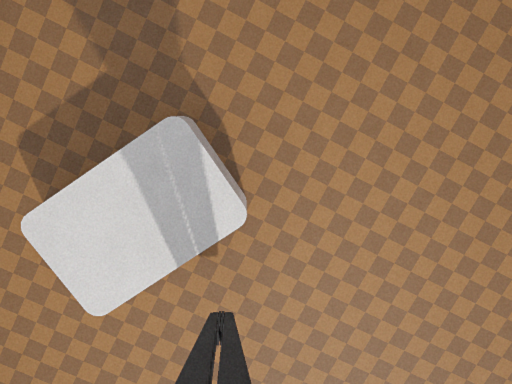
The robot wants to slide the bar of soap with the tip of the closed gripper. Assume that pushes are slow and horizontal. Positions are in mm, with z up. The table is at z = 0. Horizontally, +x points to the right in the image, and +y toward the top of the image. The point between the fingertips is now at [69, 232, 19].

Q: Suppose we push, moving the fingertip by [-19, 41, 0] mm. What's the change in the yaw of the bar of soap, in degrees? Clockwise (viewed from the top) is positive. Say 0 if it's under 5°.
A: -13
